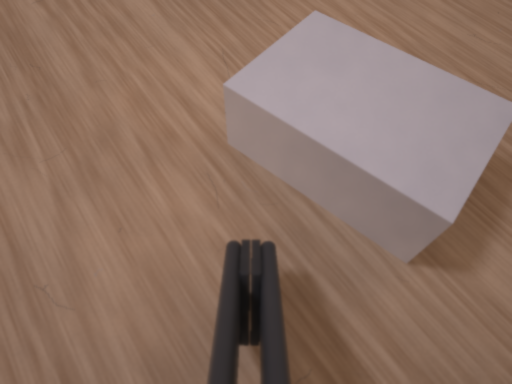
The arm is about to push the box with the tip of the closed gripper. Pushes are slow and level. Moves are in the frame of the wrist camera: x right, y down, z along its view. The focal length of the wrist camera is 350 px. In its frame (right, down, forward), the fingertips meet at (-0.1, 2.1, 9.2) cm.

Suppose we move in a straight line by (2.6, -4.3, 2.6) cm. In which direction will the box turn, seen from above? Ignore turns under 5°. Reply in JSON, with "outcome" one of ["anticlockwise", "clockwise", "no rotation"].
{"outcome": "clockwise"}
